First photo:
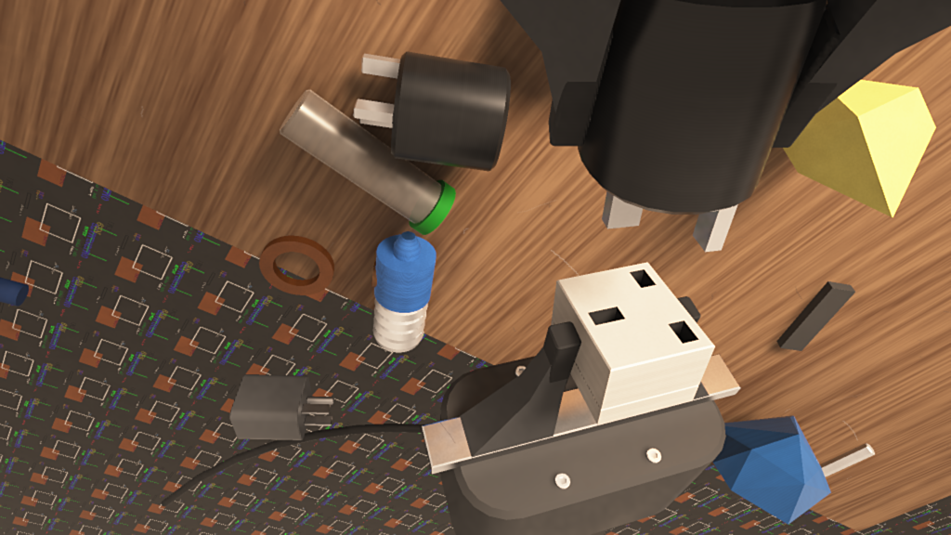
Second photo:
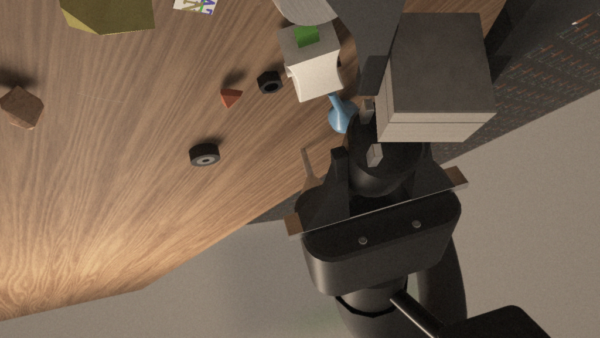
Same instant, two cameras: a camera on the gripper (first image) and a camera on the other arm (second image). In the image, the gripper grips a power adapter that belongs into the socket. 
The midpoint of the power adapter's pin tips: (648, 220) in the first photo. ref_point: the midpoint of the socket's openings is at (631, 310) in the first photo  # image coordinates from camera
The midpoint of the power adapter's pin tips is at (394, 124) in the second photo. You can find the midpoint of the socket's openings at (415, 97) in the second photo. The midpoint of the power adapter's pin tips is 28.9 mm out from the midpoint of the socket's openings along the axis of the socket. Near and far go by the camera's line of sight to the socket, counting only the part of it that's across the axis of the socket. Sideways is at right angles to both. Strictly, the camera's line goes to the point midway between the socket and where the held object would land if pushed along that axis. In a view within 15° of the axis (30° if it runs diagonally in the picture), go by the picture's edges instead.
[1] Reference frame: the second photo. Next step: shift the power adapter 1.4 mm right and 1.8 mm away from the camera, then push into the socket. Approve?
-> No. That move goes the wrong way. Turn the power adapter 6° counterclockwise, as seen from its tail end. Move the power adapter 1.4 mm right and 1.8 mm towards the camera. Then slide it straight in.
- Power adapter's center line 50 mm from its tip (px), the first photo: (702, 6)
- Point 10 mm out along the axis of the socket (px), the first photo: (638, 283)
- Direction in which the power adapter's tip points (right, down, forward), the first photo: [0.00, 0.76, 0.65]
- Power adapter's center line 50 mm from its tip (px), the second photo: (372, 160)
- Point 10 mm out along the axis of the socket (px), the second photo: (407, 109)
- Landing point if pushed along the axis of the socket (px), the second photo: (414, 92)
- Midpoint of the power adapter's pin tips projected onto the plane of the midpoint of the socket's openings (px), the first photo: (627, 304)
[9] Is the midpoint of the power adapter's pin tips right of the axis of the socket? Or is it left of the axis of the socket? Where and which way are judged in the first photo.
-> Left
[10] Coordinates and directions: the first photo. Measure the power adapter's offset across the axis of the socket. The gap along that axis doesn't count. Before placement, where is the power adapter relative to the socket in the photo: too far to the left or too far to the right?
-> It's too far to the left.
